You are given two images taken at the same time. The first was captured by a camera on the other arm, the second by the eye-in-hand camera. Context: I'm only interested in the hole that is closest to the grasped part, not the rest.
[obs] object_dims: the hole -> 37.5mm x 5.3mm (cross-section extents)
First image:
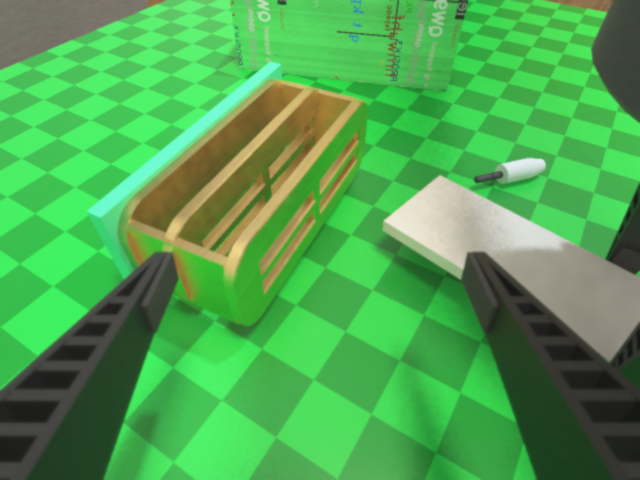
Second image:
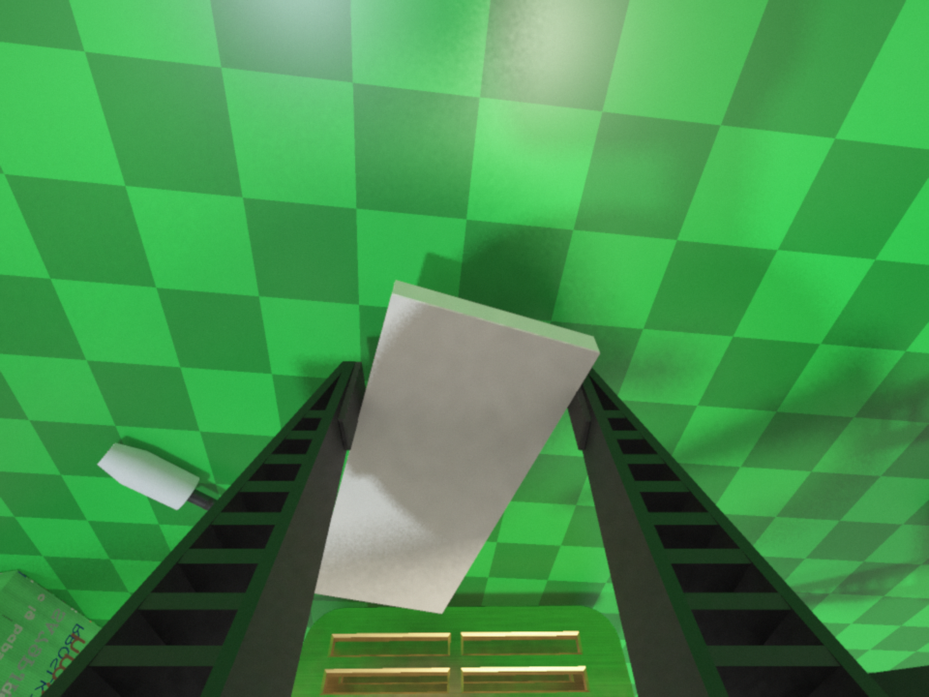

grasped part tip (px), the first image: [412, 201]
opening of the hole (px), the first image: [340, 179]
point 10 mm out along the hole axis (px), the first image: [362, 186]
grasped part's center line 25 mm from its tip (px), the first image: [468, 233]
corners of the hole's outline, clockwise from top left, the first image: [357, 149], [357, 159], [320, 212], [320, 202]
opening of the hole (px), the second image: [389, 644]
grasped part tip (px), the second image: [379, 594]
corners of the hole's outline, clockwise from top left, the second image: [333, 636], [448, 635], [447, 653], [329, 654]
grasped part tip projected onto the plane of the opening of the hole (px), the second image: [389, 644]
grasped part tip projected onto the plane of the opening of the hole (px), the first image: [340, 179]
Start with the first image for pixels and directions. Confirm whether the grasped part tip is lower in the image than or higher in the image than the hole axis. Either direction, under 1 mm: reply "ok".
ok
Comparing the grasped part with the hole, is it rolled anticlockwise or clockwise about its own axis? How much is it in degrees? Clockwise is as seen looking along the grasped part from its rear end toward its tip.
clockwise, 0.5°
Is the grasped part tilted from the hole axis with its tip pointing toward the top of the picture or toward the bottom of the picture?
up
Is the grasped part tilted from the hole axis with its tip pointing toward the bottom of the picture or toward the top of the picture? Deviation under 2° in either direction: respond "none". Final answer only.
up
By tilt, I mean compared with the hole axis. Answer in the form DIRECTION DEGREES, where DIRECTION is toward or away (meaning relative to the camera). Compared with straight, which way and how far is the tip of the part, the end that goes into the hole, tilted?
away 14.0
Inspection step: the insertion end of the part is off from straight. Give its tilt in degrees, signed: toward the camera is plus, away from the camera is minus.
-14.0°
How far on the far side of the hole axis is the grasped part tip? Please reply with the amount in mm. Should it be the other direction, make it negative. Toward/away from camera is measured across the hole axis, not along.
0.1
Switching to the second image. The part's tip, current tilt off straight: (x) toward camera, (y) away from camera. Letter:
y
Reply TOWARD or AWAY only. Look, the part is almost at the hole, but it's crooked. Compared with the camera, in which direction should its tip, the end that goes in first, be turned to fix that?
TOWARD
